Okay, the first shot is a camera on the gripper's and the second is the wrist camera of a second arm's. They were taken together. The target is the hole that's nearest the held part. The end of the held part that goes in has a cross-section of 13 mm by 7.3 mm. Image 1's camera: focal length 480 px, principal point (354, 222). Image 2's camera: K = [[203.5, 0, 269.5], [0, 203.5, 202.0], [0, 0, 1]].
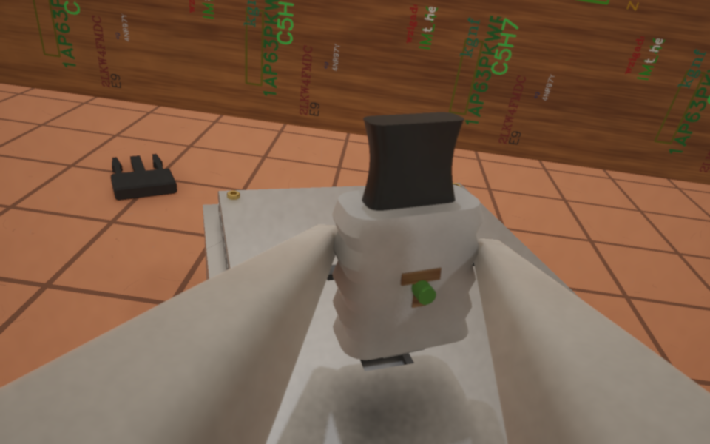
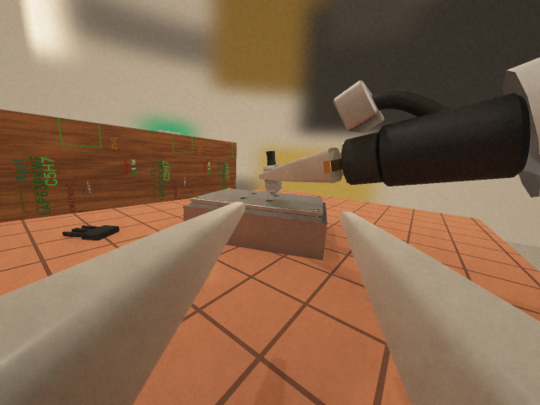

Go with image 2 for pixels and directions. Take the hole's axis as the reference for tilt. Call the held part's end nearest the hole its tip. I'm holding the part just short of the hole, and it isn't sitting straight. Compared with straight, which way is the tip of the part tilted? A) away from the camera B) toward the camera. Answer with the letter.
A
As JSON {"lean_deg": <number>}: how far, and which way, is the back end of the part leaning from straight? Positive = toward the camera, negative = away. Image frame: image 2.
{"lean_deg": 2.0}
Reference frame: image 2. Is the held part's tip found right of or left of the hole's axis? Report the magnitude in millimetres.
6 mm right
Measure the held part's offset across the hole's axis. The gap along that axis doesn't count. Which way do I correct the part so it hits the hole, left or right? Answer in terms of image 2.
left
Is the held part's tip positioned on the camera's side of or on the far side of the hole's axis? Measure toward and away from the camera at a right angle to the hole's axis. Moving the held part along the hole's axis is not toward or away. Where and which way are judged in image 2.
Camera's side
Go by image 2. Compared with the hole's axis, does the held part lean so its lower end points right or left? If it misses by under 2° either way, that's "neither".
Right
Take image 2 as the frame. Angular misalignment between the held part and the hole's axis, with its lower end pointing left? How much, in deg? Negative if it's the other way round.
-8.4
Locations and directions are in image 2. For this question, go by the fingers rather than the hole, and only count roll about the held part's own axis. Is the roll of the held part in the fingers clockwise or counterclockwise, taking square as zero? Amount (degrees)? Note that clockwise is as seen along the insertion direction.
25.2° counterclockwise
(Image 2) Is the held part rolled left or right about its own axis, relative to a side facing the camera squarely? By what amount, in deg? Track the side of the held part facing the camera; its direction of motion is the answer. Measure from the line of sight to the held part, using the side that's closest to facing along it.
Unclear from this view: probably between 51.0° left and 5.0° left. I'd look again from closer, or from another side.
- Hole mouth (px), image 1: (384, 355)
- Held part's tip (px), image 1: (399, 346)
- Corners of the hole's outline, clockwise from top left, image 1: (355, 348), (402, 341), (414, 363), (364, 371)
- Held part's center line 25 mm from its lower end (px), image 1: (405, 253)
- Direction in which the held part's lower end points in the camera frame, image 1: [-0.01, 0.91, 0.42]
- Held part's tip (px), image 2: (274, 194)
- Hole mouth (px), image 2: (269, 200)
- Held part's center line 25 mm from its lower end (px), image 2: (272, 174)
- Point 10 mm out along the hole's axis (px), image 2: (270, 193)
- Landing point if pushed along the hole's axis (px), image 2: (273, 201)
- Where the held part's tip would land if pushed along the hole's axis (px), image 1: (393, 373)
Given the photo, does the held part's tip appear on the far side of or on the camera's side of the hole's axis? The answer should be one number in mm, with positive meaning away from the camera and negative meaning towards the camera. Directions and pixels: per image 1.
-5
